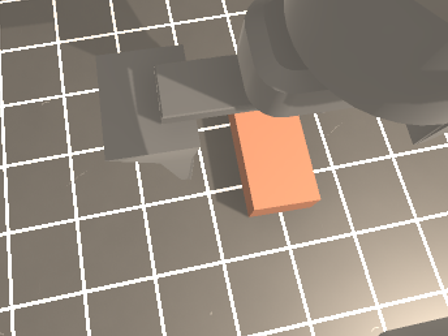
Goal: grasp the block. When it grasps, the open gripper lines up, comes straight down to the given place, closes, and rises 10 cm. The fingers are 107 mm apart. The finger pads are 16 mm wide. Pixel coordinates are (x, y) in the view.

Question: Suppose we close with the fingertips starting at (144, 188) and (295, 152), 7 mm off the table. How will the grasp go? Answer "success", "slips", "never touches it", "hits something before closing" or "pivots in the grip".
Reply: hits something before closing
